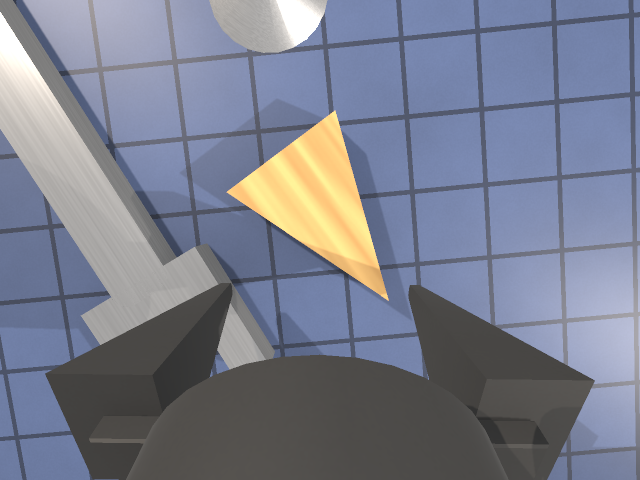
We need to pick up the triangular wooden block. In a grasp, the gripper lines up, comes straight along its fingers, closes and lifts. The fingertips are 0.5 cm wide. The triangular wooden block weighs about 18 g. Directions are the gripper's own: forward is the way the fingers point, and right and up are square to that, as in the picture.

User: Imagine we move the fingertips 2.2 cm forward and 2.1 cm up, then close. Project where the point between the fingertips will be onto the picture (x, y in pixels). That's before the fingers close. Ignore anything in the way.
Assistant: [320, 216]

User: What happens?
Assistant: It's held firmly, and lifts cleanly.

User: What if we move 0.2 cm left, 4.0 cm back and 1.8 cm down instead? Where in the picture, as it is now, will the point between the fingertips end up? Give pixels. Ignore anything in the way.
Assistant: [311, 420]
